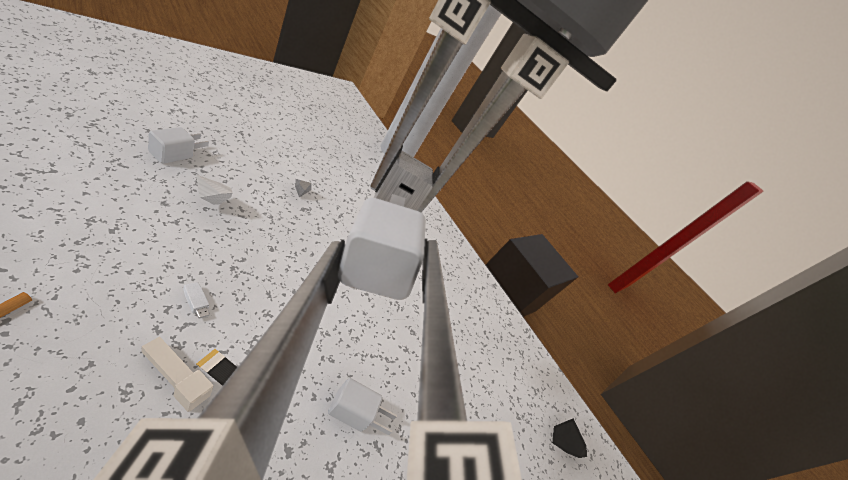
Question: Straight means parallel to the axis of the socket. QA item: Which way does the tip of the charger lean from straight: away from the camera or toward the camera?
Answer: The tip leans 2.0° away from the camera.
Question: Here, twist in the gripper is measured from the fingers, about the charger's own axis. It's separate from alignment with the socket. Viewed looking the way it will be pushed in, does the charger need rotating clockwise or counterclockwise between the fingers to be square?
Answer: counterclockwise
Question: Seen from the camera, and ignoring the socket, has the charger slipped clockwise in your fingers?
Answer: Yes
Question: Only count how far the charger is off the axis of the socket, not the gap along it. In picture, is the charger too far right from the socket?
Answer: No
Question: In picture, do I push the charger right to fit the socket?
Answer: Yes
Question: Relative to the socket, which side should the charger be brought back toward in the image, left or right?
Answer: Right
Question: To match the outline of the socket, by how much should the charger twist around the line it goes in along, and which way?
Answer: Clockwise, 13.5°.
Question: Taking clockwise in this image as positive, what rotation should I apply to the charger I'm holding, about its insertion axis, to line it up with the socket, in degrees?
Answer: +13.5°
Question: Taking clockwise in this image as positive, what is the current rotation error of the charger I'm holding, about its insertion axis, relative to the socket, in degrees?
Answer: -13.5°
